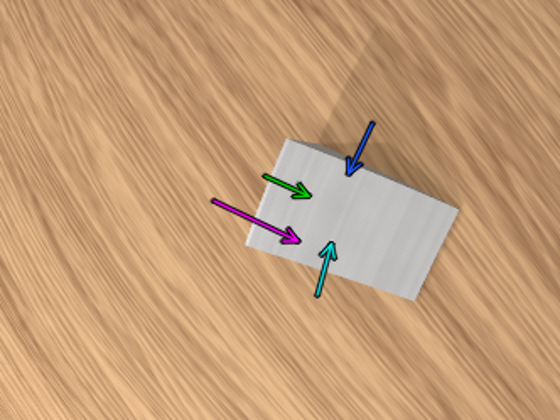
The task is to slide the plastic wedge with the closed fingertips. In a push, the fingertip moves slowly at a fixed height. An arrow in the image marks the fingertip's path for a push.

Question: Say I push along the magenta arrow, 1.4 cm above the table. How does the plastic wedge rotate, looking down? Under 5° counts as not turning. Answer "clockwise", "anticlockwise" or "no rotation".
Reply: anticlockwise
